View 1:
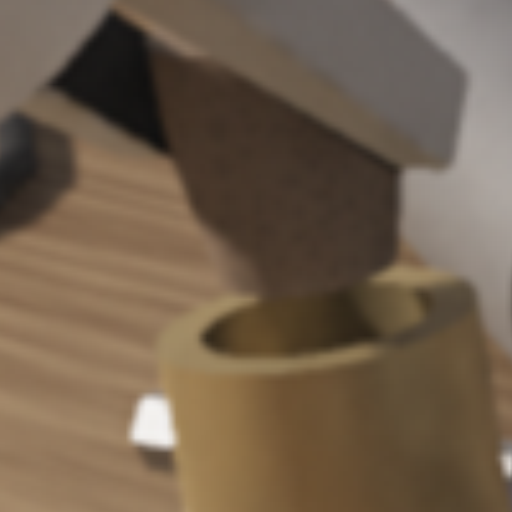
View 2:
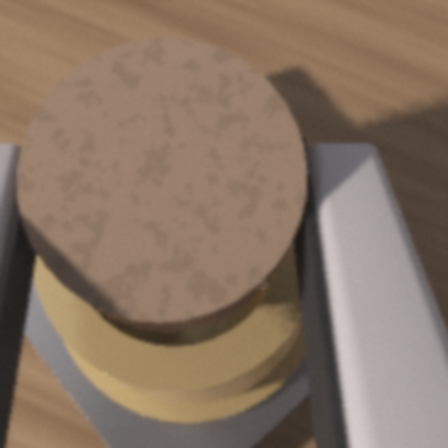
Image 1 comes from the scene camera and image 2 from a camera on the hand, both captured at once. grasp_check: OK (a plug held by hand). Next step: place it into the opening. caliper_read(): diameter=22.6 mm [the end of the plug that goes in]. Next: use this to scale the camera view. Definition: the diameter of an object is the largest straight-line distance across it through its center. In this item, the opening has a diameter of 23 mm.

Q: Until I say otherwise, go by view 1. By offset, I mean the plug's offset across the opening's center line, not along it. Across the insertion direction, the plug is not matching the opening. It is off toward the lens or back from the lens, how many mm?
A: Toward the lens, 0.9 mm.
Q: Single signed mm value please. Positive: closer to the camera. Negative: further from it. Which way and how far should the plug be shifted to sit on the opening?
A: -0.9
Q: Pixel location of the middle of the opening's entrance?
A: (317, 319)
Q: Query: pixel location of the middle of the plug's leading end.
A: (309, 269)
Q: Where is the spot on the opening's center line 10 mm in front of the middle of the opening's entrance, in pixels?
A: (300, 221)
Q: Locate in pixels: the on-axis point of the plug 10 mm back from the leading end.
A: (293, 171)
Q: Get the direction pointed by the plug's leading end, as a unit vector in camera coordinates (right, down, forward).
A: [0.13, 0.96, 0.26]
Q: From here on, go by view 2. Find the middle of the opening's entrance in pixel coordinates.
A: (175, 235)
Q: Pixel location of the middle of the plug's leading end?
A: (177, 233)
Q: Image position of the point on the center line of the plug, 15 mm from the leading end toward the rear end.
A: (168, 200)
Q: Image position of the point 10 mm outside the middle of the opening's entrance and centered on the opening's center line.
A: (168, 216)
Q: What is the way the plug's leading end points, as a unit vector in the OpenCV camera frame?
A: [0.04, 0.41, 0.91]
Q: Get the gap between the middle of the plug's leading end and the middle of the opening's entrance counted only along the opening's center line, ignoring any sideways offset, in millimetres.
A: 5.4 mm
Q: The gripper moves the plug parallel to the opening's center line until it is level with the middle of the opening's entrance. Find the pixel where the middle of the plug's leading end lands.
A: (180, 242)
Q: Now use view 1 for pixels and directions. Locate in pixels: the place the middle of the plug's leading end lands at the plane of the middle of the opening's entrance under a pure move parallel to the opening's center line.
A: (318, 322)
